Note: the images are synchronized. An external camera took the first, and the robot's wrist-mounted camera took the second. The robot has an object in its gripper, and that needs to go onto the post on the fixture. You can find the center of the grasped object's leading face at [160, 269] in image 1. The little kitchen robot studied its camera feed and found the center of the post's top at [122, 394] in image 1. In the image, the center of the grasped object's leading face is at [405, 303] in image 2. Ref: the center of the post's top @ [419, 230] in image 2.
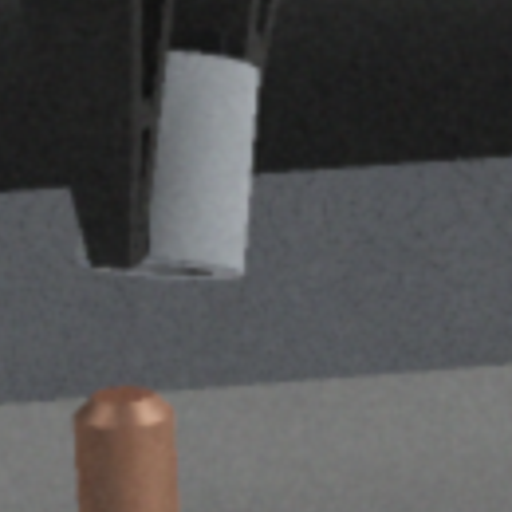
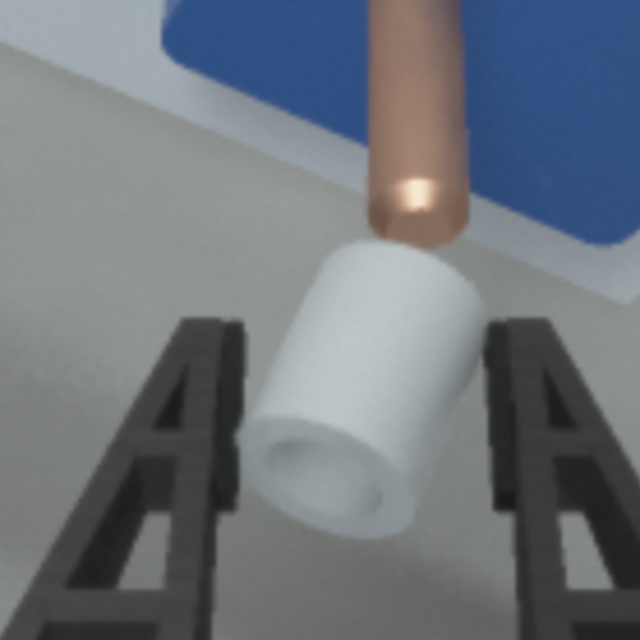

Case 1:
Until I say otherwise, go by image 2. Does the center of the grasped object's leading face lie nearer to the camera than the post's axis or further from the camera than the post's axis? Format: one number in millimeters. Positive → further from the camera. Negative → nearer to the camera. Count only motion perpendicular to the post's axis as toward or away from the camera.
-4.3
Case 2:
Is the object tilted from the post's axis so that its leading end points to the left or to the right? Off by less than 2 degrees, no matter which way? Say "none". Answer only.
right
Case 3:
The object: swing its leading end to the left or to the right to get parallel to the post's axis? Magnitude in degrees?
left, 20 degrees
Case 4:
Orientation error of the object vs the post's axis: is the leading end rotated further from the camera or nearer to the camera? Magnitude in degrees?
further, 1 degree
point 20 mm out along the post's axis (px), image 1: [112, 208]
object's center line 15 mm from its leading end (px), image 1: [170, 126]
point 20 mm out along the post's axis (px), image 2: [422, 387]
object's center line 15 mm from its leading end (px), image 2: [349, 423]
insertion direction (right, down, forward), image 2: [0.00, -0.81, 0.59]
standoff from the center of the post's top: 13.2 mm
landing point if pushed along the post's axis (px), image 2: [403, 201]
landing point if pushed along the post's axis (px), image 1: [166, 392]
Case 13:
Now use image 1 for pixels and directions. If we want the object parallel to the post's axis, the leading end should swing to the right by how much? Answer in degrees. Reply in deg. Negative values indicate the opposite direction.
+7
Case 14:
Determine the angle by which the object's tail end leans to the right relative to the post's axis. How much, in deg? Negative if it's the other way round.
+7
